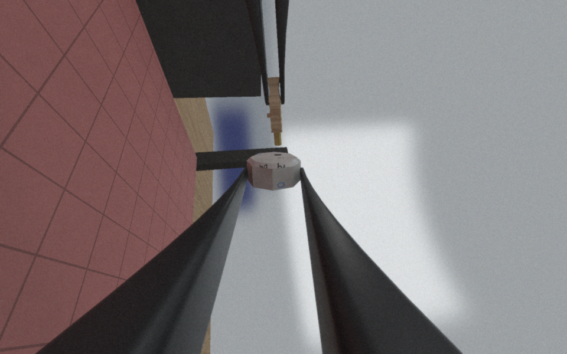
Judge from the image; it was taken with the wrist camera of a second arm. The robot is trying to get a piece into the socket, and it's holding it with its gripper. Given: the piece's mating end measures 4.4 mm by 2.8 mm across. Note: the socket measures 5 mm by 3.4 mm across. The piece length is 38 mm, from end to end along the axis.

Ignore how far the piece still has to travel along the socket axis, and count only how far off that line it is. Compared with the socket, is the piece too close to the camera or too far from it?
Too close
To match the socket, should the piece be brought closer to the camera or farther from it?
Farther
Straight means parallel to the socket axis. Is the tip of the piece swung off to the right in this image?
Yes.
